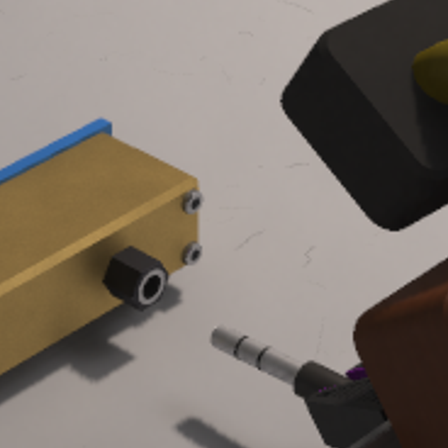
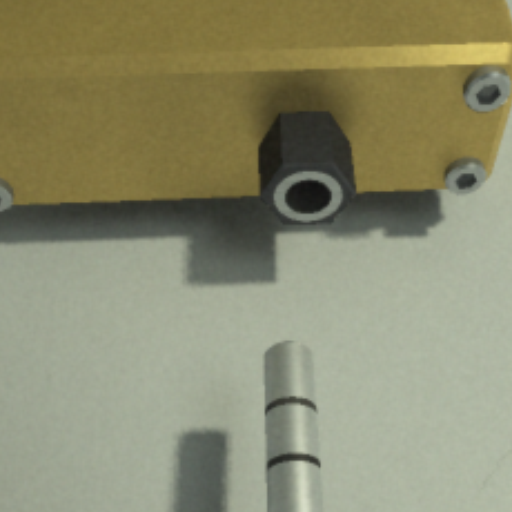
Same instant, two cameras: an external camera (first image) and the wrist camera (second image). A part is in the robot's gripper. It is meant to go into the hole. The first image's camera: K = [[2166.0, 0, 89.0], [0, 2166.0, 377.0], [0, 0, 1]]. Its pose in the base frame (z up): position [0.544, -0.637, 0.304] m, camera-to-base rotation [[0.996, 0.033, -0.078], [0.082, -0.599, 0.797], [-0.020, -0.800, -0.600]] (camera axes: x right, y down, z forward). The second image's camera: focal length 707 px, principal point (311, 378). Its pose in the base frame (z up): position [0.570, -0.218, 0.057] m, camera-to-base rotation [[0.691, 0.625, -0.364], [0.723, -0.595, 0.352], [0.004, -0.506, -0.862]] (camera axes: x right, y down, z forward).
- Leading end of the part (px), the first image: (216, 334)
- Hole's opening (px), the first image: (151, 286)
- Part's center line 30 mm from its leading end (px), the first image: (305, 378)
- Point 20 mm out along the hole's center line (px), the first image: (207, 317)
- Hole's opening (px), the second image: (308, 197)
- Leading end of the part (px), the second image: (288, 350)
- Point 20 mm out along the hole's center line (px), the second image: (315, 305)
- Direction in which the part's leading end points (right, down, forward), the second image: [-0.06, -0.84, 0.55]
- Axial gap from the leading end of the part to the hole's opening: 27.1 mm
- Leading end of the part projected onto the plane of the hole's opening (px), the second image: (281, 198)
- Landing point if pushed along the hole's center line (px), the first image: (140, 293)

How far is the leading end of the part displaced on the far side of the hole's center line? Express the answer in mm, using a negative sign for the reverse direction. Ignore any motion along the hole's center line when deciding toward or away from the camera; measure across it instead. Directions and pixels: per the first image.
-2.9

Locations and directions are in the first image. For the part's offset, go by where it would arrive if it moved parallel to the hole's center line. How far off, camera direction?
2.9 mm too close to the camera.

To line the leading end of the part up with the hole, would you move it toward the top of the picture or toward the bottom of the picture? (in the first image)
Up

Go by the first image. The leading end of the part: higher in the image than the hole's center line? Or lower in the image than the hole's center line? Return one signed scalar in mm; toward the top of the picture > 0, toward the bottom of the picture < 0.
-2.8

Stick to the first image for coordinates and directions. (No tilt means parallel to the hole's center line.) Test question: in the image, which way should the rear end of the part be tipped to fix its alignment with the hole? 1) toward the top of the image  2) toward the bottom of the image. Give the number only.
2

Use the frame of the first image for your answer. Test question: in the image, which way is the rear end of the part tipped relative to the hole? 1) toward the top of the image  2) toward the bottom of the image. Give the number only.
1

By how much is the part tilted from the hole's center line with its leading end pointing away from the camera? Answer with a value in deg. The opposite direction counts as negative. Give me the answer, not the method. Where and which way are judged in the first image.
2

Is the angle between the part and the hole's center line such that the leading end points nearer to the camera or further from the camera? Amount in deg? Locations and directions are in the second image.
Further, 3°

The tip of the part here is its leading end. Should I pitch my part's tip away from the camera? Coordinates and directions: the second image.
No.
